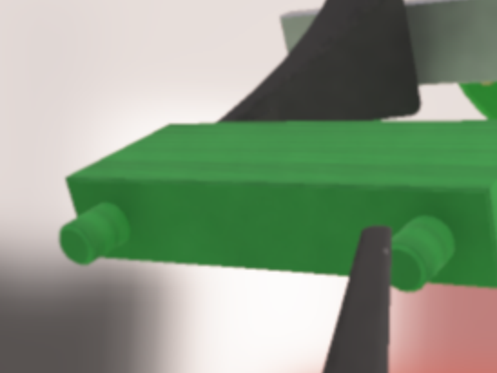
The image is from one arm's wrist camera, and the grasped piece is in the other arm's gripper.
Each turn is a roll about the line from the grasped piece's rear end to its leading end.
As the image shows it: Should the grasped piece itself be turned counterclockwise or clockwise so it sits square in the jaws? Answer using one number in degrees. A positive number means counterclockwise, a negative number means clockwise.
1
